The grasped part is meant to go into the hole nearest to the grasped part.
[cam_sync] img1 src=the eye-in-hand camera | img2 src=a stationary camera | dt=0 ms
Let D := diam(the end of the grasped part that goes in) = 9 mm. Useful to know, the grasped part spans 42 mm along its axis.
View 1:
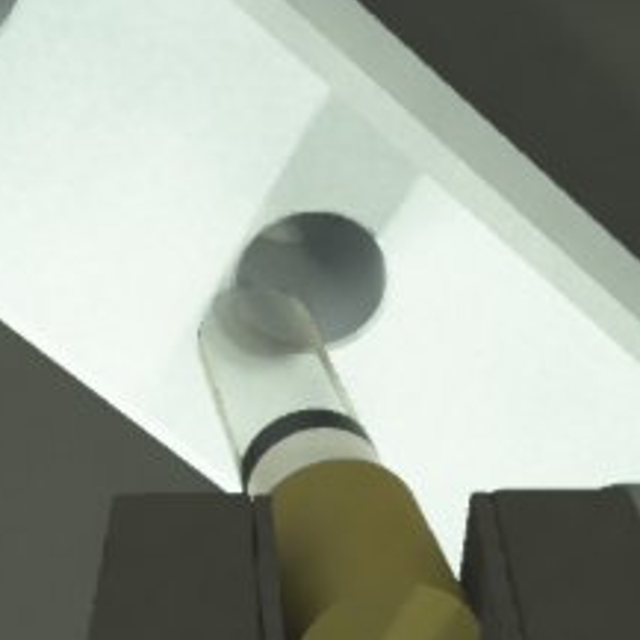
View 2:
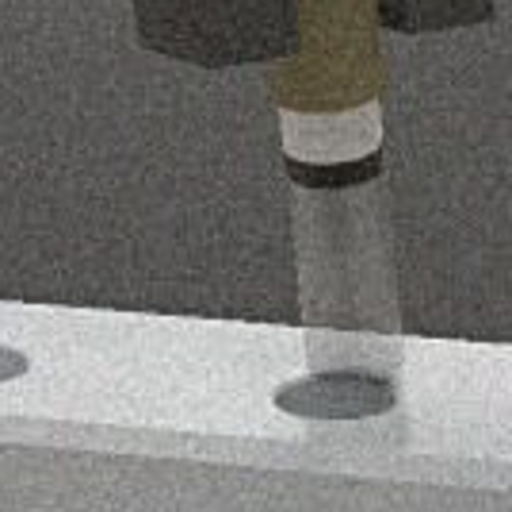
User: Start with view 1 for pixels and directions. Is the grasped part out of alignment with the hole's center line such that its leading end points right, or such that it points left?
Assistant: Left
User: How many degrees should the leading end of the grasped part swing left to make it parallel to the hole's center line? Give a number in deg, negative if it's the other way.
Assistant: -8
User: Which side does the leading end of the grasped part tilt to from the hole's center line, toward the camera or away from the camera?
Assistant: Away
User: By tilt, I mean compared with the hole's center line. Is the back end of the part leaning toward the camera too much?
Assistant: Yes
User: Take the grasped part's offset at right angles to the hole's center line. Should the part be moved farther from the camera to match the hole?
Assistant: No
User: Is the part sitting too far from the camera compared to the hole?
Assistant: Yes
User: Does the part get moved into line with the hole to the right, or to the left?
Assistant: right
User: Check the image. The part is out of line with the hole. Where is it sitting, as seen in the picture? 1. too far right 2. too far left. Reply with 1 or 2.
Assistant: 2
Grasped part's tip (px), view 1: (252, 335)
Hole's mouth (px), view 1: (311, 283)
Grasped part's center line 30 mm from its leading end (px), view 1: (340, 547)
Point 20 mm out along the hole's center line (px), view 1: (336, 426)
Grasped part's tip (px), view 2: (356, 367)
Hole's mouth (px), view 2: (335, 396)
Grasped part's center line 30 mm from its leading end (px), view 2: (325, 73)
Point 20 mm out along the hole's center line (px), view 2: (332, 190)
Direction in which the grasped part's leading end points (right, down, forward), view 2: [0.15, 0.92, 0.37]
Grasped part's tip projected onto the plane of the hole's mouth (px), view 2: (356, 374)
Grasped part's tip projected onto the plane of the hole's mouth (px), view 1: (252, 330)
